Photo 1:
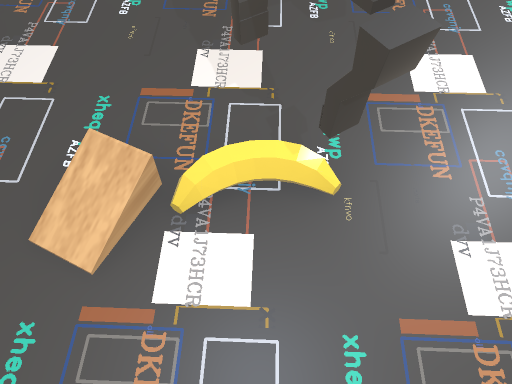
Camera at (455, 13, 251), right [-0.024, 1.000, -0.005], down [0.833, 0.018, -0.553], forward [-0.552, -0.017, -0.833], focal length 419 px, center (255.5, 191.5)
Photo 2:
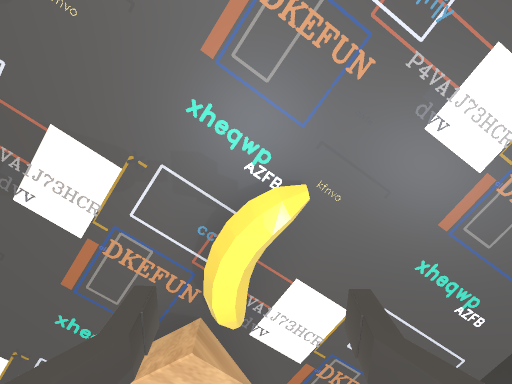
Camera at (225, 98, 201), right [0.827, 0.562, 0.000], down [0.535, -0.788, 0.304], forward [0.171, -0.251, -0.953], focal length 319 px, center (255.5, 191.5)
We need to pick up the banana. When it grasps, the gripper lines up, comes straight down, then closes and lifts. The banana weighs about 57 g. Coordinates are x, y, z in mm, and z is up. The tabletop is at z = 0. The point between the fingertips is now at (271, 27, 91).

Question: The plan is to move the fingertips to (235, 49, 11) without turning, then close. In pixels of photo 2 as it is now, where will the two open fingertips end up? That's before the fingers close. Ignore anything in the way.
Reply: (162, 167) and (287, 170)

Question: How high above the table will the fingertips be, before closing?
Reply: 11 mm

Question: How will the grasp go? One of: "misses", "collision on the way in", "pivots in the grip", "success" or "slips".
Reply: misses

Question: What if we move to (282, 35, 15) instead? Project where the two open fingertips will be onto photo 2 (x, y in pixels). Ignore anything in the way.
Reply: (213, 228) and (334, 230)
